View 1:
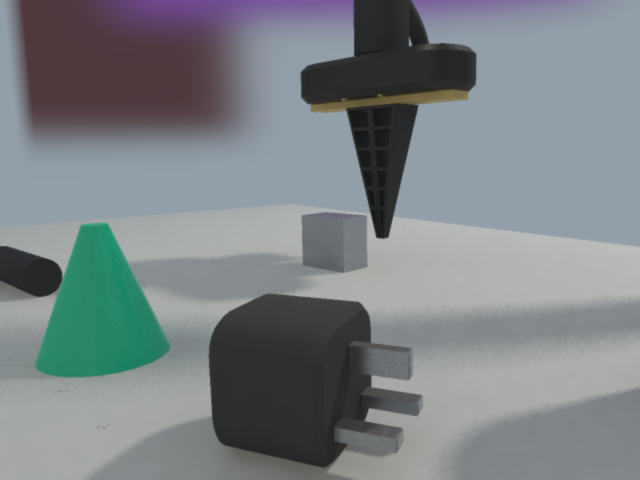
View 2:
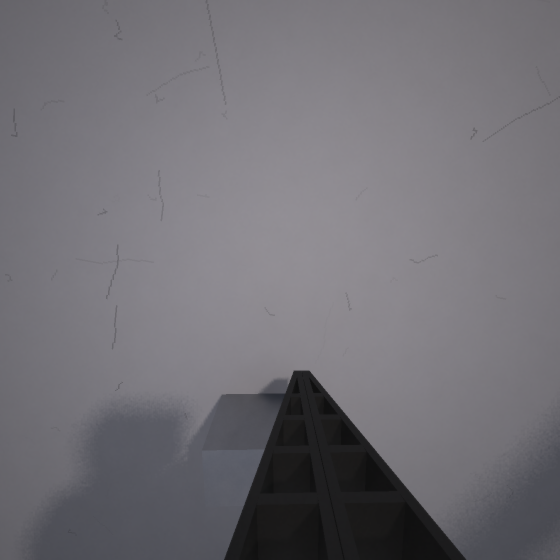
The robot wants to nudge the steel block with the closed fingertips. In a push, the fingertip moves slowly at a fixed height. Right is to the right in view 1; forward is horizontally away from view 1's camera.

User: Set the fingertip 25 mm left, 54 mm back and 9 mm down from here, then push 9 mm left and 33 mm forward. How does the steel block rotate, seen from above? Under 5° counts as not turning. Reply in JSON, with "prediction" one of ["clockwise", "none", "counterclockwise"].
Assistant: {"prediction": "none"}

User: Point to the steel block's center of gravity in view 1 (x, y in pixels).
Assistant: (334, 241)
